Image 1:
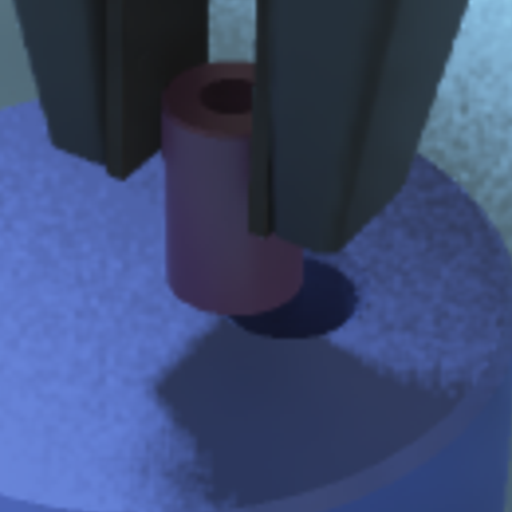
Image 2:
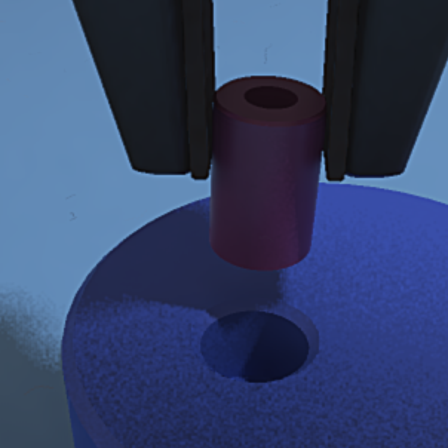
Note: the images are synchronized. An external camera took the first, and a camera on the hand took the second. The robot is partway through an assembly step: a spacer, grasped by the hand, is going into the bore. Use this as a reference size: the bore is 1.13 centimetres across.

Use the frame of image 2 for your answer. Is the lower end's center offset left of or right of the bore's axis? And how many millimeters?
Right, 0.1 mm
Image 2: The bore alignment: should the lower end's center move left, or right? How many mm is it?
Left, 0.1 mm
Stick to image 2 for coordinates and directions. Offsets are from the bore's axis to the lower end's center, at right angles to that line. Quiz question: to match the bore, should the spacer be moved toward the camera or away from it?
Toward it
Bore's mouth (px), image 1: (290, 288)
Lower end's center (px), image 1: (235, 274)
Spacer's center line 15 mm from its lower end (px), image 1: (233, 111)
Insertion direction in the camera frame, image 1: [-0.01, 0.70, 0.71]
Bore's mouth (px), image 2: (255, 337)
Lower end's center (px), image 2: (260, 239)
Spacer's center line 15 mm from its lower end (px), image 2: (270, 110)
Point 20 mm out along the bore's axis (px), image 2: (262, 163)
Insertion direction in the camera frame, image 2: [-0.04, 0.82, 0.57]
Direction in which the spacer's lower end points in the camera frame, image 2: [-0.06, 0.80, 0.60]
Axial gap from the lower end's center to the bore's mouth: 6.7 mm
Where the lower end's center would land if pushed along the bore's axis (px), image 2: (258, 289)
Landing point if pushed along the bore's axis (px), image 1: (235, 340)
